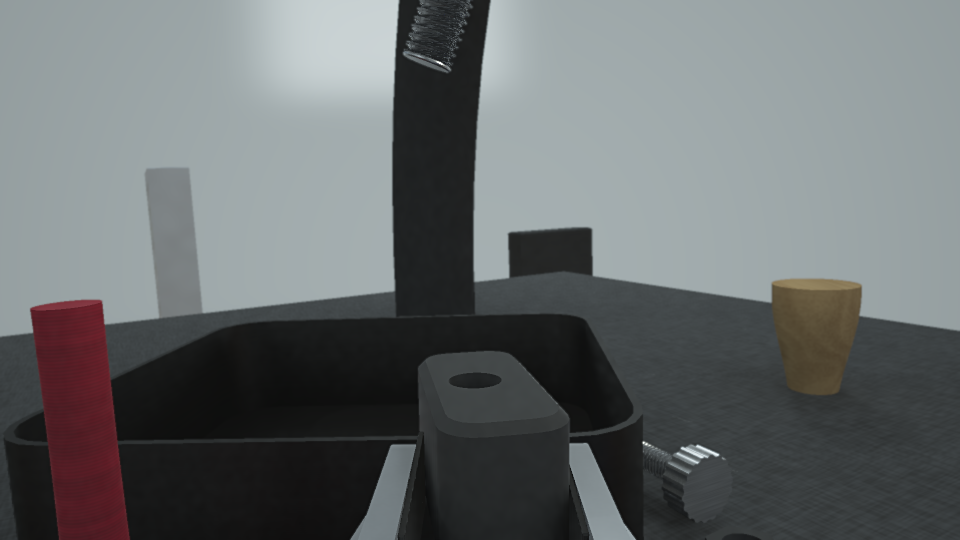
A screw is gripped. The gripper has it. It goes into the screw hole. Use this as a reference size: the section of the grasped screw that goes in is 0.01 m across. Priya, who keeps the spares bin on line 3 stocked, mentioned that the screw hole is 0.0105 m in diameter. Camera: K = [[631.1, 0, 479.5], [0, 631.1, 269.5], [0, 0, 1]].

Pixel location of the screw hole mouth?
x=475, y=380
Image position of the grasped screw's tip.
x=426, y=63
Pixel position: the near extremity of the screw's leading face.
x=424, y=60
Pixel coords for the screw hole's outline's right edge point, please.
x=501, y=379
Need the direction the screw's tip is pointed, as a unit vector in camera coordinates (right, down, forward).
[-0.34, 0.92, 0.18]
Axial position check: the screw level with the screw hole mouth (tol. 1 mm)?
No
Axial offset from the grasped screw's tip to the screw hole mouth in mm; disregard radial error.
61.4 mm
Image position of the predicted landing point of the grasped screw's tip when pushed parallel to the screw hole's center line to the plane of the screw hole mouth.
x=435, y=371
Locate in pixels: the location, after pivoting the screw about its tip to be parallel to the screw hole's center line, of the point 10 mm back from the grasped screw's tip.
x=424, y=10
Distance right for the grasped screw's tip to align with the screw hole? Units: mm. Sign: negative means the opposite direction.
8.0
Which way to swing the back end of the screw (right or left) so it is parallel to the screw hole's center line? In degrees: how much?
21° left
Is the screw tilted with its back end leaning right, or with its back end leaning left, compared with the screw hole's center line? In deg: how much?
21° right
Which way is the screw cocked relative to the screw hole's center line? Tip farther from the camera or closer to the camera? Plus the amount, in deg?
5° farther
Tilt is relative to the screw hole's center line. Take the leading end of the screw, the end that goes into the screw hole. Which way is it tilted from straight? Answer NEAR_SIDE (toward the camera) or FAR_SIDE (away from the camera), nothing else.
FAR_SIDE
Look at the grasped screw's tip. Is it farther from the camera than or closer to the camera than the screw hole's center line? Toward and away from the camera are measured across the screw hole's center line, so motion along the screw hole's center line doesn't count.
Farther
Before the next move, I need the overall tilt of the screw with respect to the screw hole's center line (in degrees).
21
